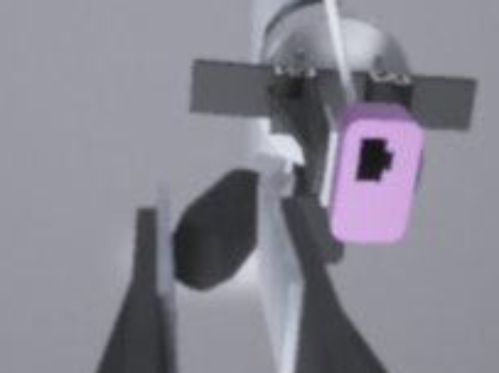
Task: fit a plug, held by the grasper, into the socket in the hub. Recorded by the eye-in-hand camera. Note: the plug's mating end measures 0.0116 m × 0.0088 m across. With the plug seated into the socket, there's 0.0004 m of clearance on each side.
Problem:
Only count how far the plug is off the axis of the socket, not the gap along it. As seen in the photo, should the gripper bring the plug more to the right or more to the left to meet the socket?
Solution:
It should bring it more to the right.
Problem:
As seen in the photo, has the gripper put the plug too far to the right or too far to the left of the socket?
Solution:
It has put it too far to the left.
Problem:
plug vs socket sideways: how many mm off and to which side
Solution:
24.5 mm, left
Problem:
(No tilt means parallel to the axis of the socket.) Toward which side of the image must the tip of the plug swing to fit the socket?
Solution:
Left
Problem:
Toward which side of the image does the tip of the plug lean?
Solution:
Right
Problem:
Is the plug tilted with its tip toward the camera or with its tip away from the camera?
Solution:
It's tilted 6° with its tip away from the camera.
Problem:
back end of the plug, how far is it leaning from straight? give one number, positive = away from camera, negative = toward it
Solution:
-6°
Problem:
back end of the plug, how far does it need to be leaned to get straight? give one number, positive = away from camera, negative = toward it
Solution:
+6°
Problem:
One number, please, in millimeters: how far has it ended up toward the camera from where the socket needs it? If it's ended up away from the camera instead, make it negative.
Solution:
+10.9 mm
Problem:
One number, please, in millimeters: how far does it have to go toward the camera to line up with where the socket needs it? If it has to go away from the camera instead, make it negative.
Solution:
-10.9 mm
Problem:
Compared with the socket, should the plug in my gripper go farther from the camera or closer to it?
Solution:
It should go farther from the camera.
